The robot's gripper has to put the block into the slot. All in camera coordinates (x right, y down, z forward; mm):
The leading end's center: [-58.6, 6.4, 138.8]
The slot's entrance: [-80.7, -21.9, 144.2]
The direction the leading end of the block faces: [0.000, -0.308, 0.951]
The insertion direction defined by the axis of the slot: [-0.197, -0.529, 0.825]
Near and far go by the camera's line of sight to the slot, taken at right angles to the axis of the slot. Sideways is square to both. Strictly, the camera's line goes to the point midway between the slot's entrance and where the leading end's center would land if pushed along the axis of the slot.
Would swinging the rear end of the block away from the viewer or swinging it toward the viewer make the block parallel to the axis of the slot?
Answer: away
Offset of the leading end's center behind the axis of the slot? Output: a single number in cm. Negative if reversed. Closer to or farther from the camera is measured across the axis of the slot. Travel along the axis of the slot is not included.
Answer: +0.82
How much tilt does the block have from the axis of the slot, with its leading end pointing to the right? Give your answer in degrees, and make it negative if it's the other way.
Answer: +17
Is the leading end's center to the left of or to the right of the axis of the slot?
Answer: right
